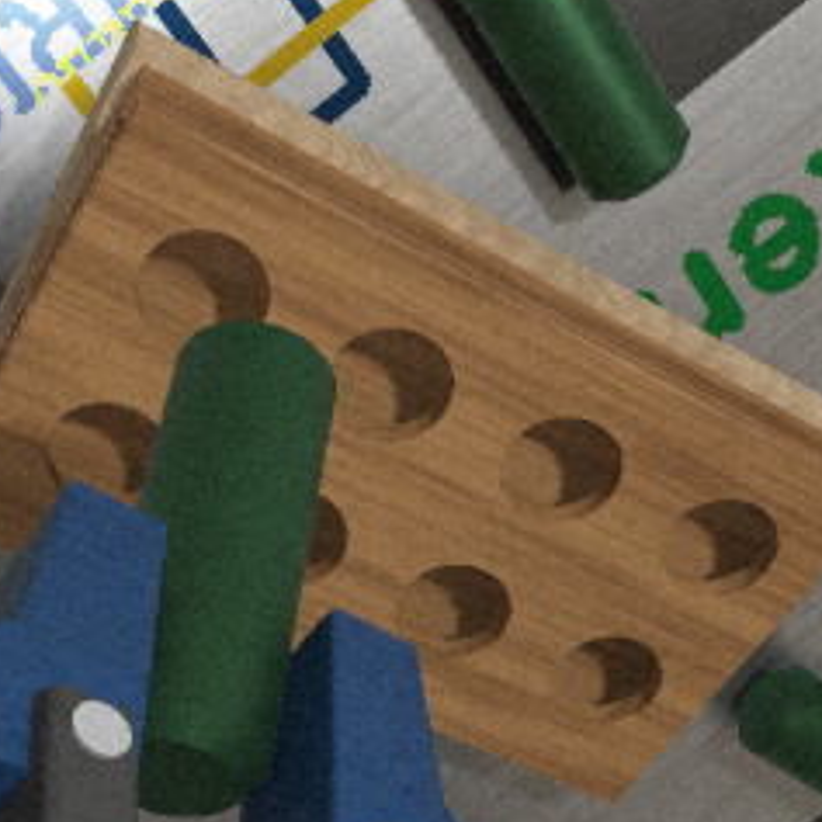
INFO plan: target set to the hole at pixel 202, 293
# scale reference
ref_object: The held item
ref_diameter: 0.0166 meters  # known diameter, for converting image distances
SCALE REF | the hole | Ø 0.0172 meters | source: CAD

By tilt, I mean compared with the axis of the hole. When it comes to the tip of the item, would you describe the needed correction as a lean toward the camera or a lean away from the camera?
Away
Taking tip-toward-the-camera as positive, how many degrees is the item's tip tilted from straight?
17 degrees
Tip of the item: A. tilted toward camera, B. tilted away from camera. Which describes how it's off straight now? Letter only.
A
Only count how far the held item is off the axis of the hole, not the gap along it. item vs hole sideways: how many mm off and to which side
6.6 mm, right
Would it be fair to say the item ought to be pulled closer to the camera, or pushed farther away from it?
pushed
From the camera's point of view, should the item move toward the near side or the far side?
Toward the far side.
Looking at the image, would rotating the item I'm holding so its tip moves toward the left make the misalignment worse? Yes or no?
No
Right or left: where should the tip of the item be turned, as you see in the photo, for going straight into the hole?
left
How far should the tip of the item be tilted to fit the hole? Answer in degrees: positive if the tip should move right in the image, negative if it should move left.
-9°
